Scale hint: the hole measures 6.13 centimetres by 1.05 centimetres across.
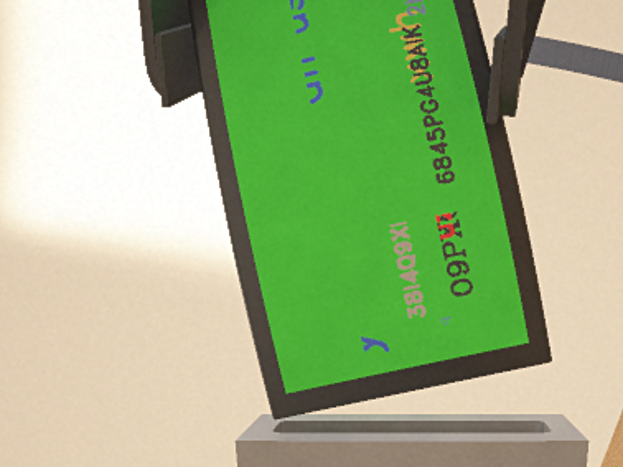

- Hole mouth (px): [412, 426]
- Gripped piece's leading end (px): [411, 387]
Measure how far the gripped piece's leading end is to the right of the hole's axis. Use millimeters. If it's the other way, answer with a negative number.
0
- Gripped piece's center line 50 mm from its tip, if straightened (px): [411, 148]
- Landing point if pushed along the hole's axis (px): [411, 432]
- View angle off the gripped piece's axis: 79°
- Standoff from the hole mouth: 10 mm
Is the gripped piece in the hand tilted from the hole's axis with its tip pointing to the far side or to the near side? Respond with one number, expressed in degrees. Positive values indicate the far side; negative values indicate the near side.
0
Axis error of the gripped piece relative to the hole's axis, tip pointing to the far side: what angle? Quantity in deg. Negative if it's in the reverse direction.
0
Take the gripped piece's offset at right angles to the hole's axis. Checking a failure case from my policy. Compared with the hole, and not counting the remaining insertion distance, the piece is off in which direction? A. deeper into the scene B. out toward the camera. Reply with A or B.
B
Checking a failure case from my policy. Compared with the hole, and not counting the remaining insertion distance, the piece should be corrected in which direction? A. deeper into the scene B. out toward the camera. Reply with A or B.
A
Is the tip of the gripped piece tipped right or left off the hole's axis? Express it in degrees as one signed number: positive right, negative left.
12
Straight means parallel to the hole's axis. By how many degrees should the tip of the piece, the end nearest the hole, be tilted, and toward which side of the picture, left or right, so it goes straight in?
12° to the left
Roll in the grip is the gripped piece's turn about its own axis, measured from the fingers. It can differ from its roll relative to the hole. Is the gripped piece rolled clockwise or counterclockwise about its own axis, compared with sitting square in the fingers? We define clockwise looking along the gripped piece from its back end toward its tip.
Counterclockwise
